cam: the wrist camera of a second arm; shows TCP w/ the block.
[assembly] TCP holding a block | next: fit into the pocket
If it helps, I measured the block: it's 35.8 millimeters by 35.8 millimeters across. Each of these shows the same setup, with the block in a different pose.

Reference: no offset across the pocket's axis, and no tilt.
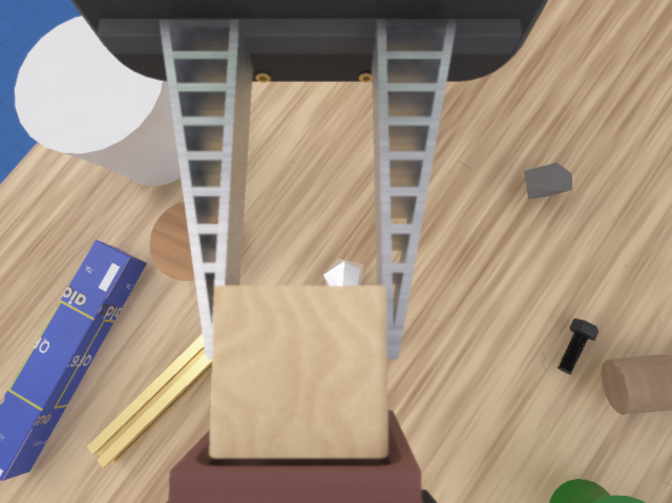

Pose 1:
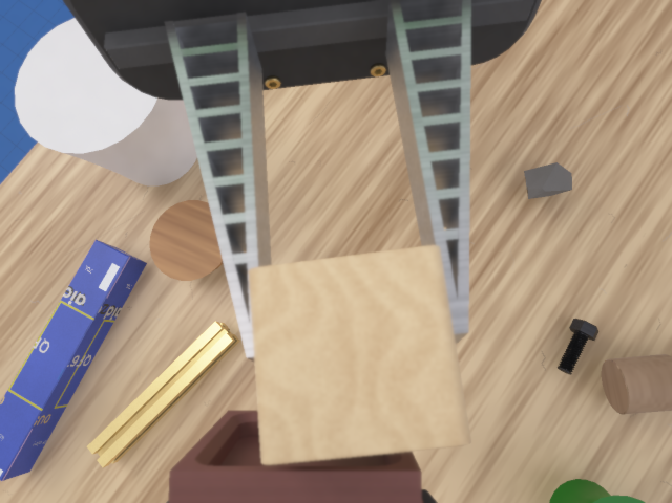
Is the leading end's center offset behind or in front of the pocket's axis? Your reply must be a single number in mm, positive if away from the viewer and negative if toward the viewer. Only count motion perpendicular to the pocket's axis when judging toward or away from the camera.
-15.6
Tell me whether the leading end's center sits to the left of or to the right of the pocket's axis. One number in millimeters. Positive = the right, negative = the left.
+13.7
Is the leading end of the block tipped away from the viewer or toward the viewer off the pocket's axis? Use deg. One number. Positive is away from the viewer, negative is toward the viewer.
-7
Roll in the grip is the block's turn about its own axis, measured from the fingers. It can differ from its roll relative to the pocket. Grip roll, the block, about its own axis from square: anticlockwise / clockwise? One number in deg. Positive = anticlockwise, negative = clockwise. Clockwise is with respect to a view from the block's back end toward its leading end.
-3

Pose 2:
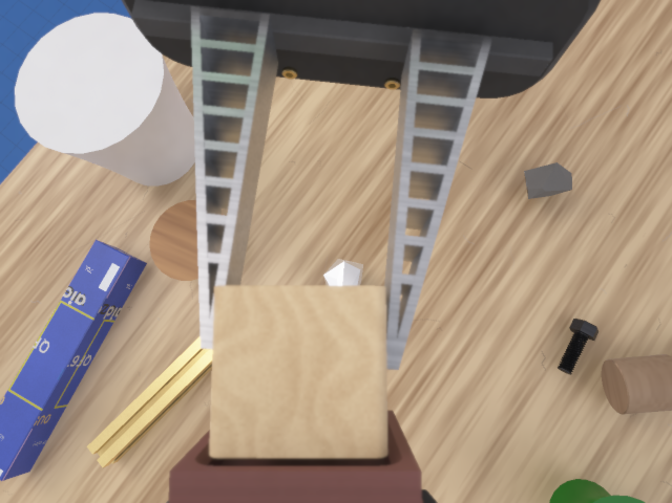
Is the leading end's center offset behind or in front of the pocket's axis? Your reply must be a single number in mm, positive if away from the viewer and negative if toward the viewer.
+0.1
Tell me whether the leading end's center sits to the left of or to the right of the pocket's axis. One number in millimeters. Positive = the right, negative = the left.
-0.1
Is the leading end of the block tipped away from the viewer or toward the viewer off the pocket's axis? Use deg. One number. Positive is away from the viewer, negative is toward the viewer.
0
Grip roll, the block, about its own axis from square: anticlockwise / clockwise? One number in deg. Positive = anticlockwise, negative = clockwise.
0

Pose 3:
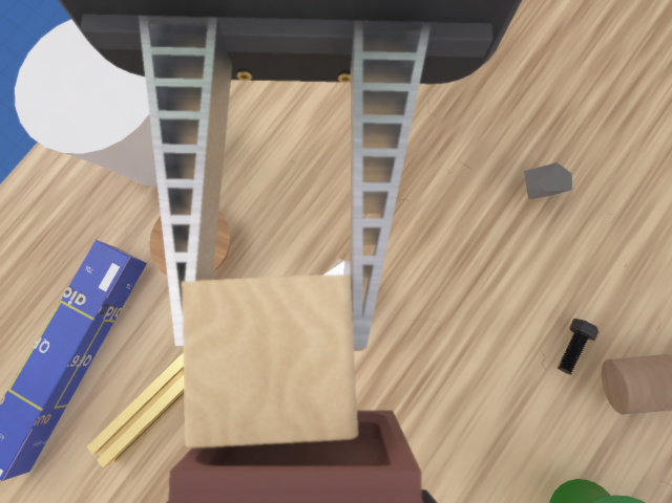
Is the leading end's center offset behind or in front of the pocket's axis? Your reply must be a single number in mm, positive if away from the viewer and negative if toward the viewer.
+3.9
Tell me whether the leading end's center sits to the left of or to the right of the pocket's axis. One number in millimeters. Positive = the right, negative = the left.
-5.8
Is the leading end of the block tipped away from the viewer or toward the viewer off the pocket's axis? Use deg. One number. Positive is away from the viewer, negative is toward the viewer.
+2
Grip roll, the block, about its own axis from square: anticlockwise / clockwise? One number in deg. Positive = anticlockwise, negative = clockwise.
0

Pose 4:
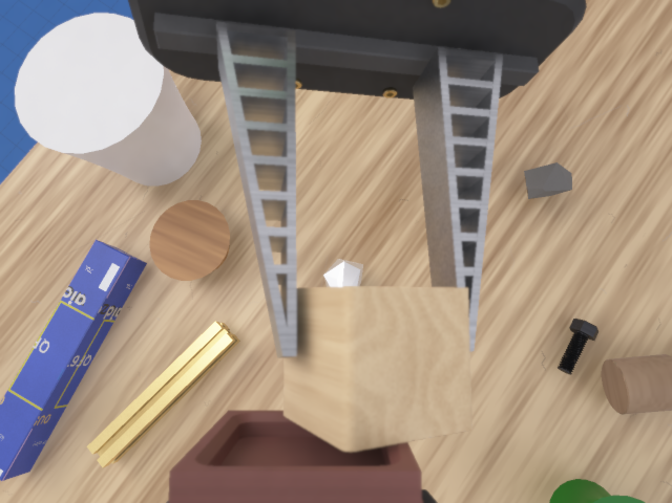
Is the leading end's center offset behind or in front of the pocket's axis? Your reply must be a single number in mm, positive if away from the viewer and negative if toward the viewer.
+9.5
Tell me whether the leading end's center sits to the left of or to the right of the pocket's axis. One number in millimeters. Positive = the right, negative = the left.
+16.6
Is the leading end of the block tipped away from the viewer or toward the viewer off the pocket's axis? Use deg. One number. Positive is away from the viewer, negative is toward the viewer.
0
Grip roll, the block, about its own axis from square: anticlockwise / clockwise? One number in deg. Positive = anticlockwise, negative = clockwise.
+16

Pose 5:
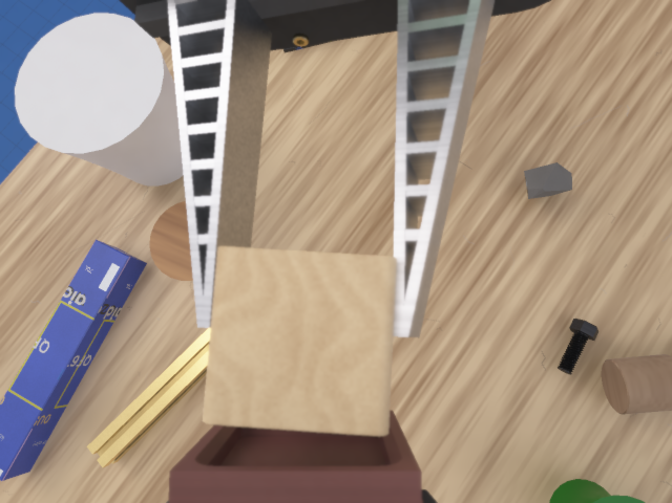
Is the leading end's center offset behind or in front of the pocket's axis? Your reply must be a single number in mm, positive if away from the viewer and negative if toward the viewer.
-4.9
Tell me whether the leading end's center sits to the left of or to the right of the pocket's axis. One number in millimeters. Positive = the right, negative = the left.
-0.4
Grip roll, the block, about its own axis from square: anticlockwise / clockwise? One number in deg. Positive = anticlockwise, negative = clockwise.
+17

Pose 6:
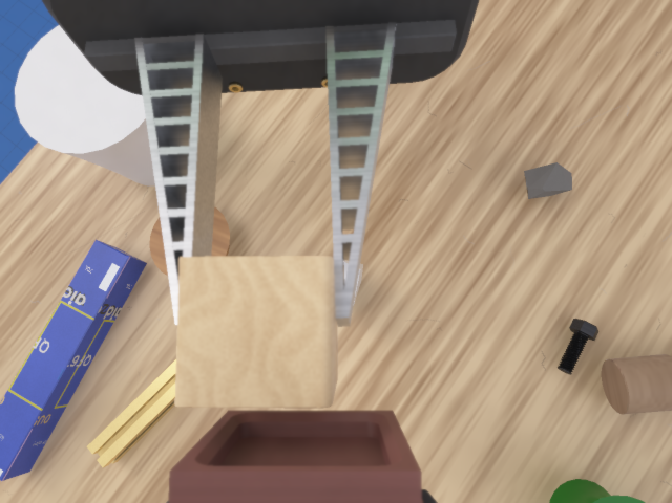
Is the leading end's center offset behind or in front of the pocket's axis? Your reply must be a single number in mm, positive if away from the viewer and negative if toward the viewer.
+12.7
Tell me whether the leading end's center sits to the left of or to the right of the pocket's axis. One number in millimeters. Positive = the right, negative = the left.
-9.5
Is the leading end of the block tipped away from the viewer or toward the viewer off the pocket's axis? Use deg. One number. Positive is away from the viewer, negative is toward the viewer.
0
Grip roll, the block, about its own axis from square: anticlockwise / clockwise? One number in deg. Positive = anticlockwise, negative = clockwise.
0

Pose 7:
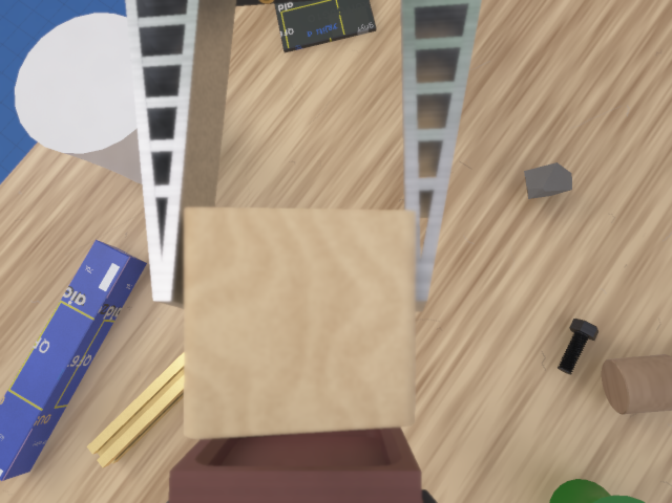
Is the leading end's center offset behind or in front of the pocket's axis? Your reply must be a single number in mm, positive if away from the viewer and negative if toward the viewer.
-22.9
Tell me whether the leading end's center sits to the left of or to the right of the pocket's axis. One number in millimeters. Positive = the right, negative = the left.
-1.7
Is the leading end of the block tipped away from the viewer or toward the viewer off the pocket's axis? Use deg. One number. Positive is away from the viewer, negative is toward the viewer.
+6
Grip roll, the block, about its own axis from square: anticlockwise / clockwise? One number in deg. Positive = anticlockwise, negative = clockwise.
+16
